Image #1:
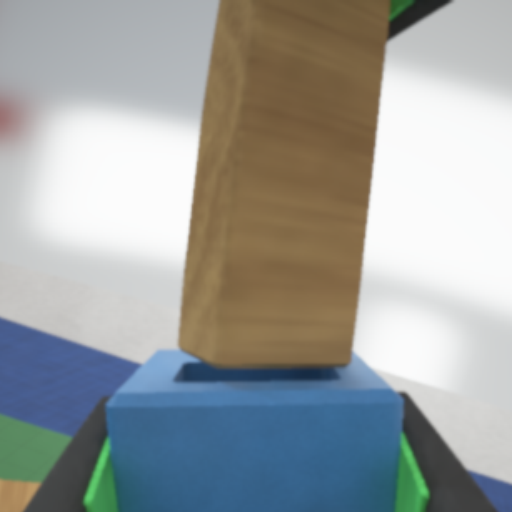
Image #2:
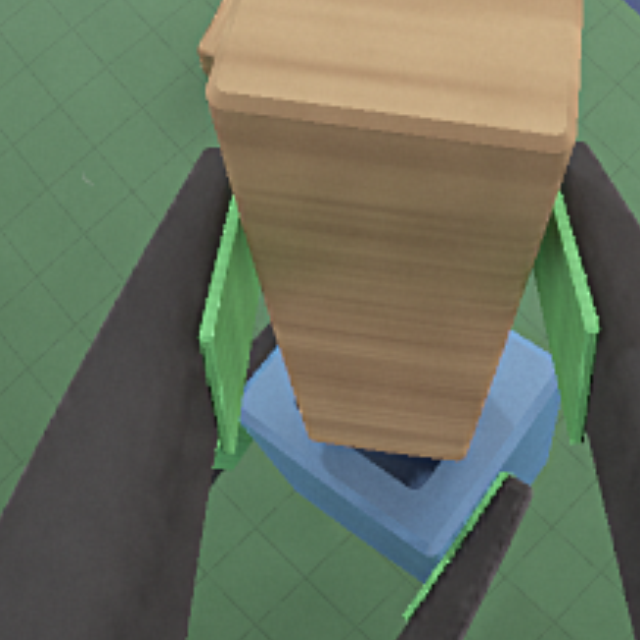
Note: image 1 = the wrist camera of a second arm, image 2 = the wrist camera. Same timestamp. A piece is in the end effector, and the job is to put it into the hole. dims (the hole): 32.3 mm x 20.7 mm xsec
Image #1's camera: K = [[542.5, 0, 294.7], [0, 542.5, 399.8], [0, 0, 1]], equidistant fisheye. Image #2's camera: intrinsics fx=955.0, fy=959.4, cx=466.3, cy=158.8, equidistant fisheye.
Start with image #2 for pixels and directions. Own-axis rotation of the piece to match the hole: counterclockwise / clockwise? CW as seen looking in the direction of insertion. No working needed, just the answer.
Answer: clockwise
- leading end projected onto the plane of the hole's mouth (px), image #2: (393, 407)
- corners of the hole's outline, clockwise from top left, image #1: (184, 361), (328, 359), (343, 380), (170, 383)
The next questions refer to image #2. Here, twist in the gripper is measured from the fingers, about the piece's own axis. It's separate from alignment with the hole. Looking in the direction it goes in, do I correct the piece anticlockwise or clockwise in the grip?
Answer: anticlockwise
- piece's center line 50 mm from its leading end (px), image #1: (290, 118)
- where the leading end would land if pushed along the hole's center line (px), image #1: (264, 368)
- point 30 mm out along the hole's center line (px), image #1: (255, 221)
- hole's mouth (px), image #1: (256, 370)
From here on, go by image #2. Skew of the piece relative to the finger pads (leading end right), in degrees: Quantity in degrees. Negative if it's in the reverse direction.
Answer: -1
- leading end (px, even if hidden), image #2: (392, 404)
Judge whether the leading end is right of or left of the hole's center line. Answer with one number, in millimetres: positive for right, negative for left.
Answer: 2.0
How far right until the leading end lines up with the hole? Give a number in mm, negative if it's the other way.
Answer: -2.0
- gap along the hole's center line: 2.0 mm
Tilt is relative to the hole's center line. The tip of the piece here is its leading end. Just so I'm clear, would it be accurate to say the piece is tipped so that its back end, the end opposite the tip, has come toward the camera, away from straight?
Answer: Yes
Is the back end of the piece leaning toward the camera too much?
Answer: Yes
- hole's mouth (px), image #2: (383, 408)
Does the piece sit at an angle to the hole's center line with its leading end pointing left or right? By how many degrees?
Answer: left, 5°
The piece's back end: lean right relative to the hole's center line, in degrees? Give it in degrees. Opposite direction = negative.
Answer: 5
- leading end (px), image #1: (264, 359)
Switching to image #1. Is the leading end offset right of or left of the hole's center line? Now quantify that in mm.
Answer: right, 1.6 mm
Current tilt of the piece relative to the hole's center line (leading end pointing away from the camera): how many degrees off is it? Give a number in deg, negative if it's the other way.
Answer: -1
